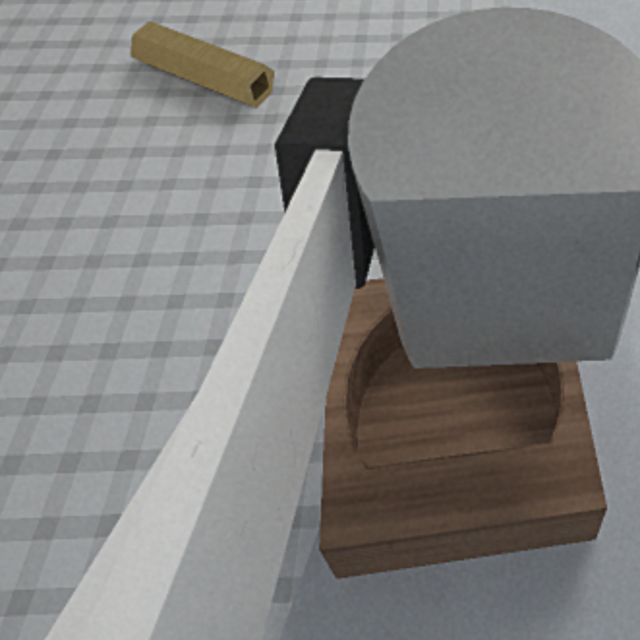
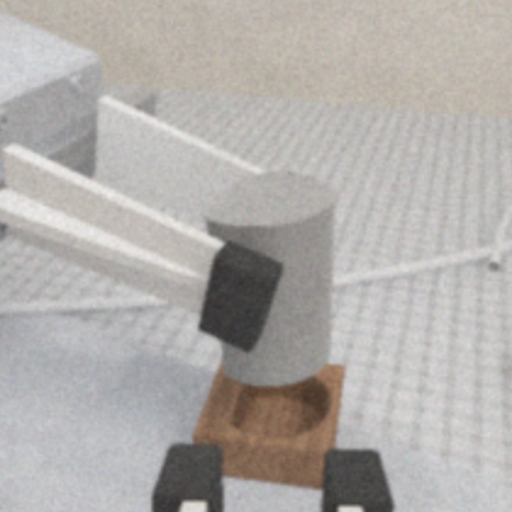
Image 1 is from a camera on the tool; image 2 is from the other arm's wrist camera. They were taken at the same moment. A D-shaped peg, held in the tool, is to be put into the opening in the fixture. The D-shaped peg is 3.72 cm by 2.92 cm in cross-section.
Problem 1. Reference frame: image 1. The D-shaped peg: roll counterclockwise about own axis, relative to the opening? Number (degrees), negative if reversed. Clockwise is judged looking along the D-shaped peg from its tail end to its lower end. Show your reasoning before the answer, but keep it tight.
Across its lower end, its midline runs from [397, 303] to [622, 293]
Matched to the opening, that would run from [397, 313] to [620, 284]
So it's rolled about 5° clockwise
Final answer: -5
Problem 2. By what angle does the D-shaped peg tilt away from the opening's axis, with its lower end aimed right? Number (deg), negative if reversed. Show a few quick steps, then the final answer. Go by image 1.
Lower end at [510, 298]
30 mm back along its center line: [509, 199]
If it were straight, that would be at [514, 186]
The difference has a component of 5.5 px left
At about 7.41 px/mm, that's 5.5 / 7.41 = 0.7 mm
Its tail end leans asin(0.7 / 30) = 1° that way, so its lower end points right
Final answer: +1
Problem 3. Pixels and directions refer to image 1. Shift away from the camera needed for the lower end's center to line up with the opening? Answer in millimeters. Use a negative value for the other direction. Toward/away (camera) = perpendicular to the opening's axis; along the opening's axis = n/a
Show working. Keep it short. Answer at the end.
Image 1: lower end at [510, 298], opening at [454, 384]
Image 2: lower end at [271, 349], opening at [274, 397]
Let g be the gap along the axis, d the offset away from image 1's camera, and s the offset to the right in image 1
s ≈ 10.1 mm
In image 1 it looks 11.8 mm out along the axis: 0.39 g + 0.92 d - 0.08 s = 11.8
In image 2 it looks 15.1 mm out along the axis: 0.75 g - 0.16 d - 0.64 s = 15.1
Solving: g = 29.0 mm, d = 1.4 mm
Final answer: -1.4
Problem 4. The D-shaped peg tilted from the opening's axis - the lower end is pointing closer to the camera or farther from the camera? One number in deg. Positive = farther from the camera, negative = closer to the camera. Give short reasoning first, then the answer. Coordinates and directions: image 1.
If it were straight, the D-shaped peg would be seen about 29° from end-on
It's seen about 25° from end-on
Its tail end leans 29 - 25 = 4° closer to the camera, so its lower end points farther from the camera
Final answer: +4
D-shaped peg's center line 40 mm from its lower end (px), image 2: [265, 225]
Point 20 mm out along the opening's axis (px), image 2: [275, 353]
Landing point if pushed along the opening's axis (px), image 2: [270, 416]
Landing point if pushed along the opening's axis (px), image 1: [507, 375]
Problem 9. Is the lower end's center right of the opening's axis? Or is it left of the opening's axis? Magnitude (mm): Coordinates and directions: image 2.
Left, 1.1 mm
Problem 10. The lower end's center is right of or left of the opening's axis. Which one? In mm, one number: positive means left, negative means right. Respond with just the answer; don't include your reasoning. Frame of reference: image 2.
+1.1
